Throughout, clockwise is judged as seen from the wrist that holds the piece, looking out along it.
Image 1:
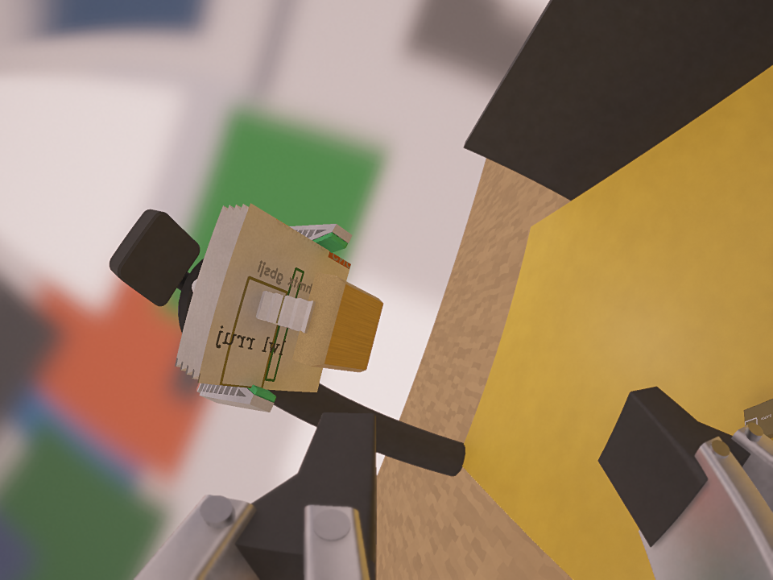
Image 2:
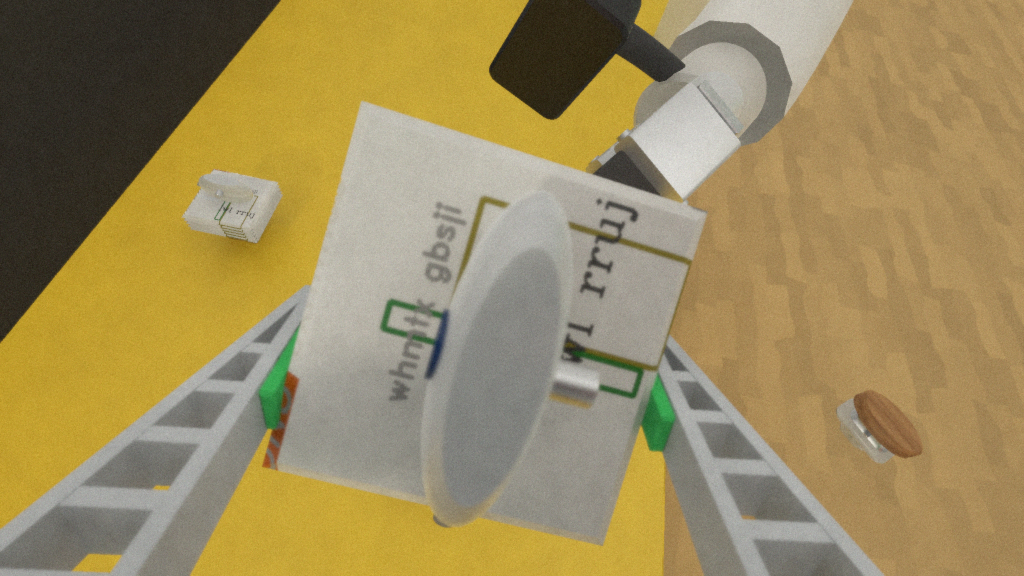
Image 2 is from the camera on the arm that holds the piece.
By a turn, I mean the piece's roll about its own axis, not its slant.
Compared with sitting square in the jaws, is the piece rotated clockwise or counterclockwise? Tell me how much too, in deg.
Clockwise, 12°
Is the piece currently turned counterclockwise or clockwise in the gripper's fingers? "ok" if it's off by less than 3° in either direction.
Clockwise
